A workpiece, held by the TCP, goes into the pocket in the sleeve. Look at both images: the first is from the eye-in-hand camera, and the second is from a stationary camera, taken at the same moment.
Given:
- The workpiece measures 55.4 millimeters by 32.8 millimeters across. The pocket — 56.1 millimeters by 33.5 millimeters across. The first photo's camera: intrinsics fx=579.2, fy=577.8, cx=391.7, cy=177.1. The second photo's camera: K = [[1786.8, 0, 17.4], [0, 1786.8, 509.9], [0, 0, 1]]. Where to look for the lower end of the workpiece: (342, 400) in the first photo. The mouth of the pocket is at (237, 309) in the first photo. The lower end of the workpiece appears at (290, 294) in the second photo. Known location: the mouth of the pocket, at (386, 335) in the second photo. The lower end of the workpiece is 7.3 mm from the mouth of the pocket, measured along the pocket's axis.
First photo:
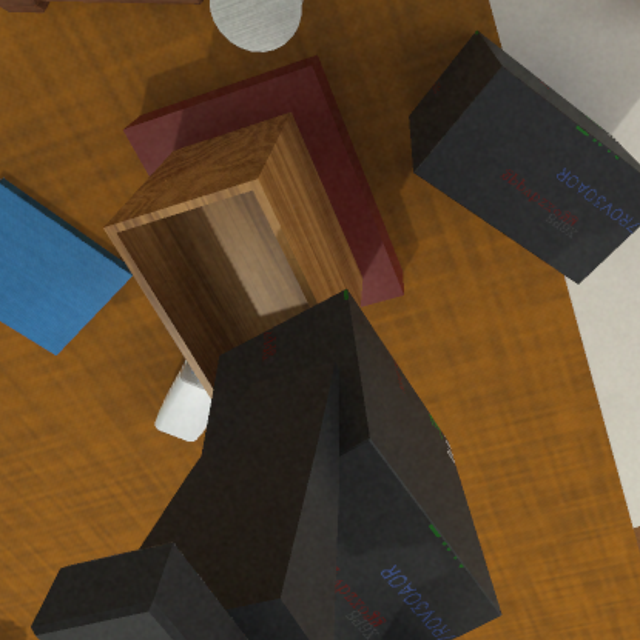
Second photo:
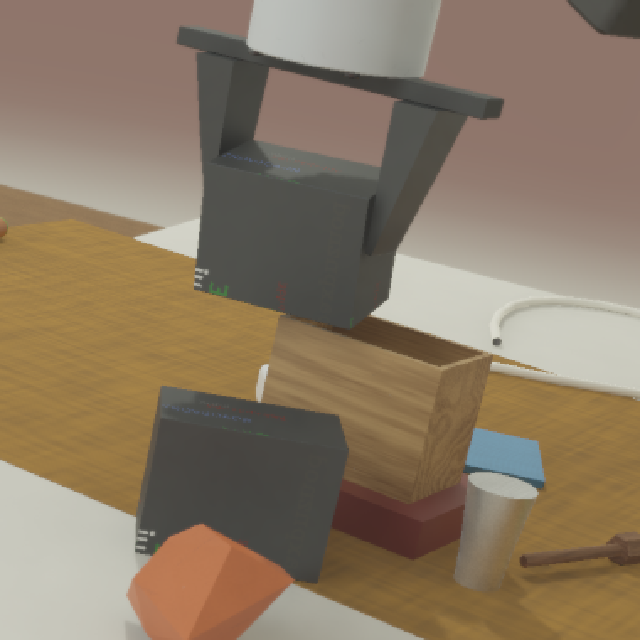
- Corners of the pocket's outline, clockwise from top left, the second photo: (287, 316), (337, 305), (485, 353), (439, 367)
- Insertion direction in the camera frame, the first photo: [0.00, -0.42, 0.91]
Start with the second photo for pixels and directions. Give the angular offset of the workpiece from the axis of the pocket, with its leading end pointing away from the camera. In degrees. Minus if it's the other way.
8.2
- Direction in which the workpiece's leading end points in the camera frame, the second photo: [-0.05, 0.88, 0.48]
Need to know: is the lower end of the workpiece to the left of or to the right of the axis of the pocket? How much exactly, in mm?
Left, 33.1 mm
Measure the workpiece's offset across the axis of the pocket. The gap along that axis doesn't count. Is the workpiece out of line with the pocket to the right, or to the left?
left
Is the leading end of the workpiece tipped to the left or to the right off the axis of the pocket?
Right
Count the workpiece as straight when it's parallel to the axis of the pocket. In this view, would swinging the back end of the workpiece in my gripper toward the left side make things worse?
Yes
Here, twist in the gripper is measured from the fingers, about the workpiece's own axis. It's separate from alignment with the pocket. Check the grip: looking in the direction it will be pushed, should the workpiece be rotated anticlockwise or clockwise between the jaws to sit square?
It should be rotated clockwise between the jaws.
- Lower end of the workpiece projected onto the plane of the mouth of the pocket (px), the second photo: (286, 316)
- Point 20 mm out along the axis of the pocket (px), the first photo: (214, 369)
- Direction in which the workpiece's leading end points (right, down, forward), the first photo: [-0.15, -0.37, 0.92]
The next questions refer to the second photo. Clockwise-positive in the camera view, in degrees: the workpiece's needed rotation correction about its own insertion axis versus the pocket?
8.1°
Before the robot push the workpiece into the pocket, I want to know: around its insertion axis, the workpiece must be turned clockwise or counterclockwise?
Clockwise
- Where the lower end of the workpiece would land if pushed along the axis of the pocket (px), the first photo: (344, 379)
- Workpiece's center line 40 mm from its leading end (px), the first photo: (359, 560)
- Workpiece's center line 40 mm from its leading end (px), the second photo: (305, 177)
